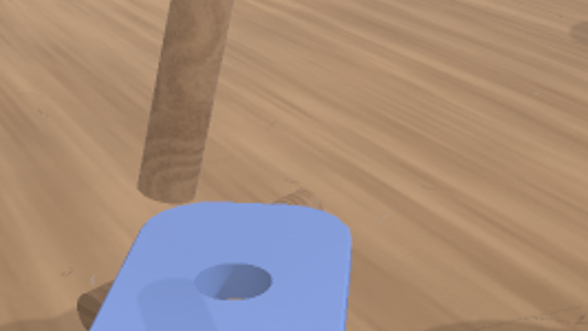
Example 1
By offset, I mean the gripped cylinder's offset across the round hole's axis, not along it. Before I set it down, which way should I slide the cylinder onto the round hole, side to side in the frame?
Right

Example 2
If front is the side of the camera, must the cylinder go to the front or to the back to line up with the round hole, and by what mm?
To the front, 8.4 mm.

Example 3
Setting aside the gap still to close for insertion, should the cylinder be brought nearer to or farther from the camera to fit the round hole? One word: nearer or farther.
nearer

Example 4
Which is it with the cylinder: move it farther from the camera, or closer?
Move it closer to the camera, 8.4 mm.

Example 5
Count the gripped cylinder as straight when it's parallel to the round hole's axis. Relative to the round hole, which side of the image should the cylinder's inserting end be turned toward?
Right
